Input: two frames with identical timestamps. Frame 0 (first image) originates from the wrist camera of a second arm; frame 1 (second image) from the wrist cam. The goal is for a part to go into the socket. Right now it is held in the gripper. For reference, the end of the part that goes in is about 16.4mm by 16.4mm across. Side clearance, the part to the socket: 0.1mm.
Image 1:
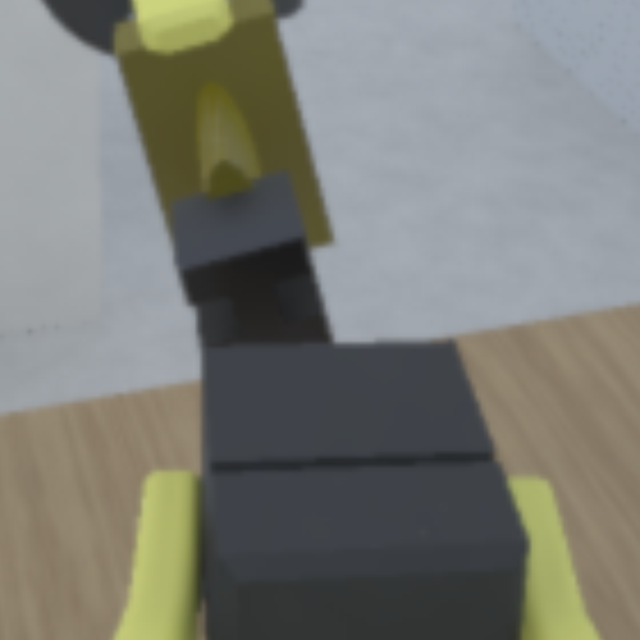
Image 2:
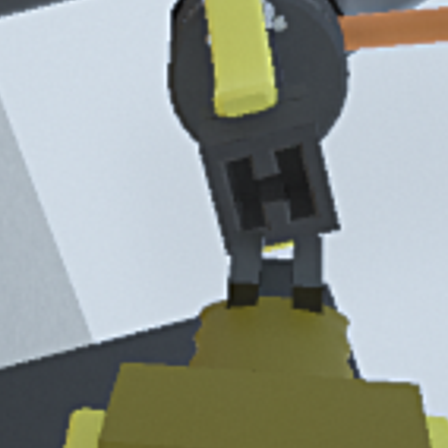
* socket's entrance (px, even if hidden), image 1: [324, 448]
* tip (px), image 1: [257, 309]
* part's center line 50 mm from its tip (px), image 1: [229, 161]
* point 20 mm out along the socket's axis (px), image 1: [302, 342]
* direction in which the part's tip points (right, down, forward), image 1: [0.10, 0.26, -0.96]
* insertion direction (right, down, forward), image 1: [0.09, 0.33, -0.94]
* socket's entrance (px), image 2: [270, 190]
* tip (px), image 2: [277, 270]
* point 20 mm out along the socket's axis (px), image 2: [274, 228]
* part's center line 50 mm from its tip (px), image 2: [266, 432]
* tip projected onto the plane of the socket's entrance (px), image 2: [270, 210]
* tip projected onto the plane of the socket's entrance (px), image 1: [279, 458]
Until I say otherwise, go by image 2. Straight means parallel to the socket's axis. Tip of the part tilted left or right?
Right
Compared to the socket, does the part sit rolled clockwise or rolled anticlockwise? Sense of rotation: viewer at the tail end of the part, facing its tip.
clockwise
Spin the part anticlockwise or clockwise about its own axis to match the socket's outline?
anticlockwise
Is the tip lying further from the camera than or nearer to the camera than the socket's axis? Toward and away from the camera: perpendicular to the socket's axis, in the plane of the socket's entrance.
further
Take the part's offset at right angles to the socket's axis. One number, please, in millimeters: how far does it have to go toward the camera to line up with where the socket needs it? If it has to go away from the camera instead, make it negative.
+4.7 mm
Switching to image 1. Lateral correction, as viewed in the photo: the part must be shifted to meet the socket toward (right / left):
Right
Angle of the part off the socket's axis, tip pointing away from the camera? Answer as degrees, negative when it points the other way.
-5
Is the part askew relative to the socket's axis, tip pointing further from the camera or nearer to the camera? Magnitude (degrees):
nearer, 5 degrees
